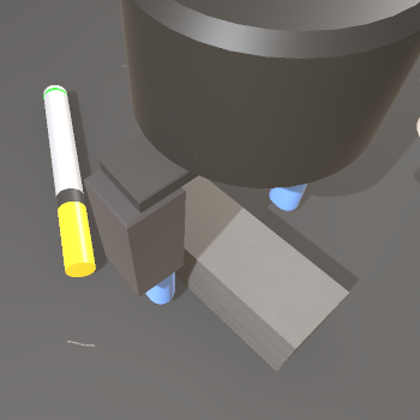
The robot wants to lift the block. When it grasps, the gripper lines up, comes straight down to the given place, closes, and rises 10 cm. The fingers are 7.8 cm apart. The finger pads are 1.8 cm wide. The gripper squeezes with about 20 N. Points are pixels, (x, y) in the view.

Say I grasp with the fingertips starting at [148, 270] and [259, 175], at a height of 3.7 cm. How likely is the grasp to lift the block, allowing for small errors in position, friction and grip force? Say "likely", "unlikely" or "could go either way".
could go either way
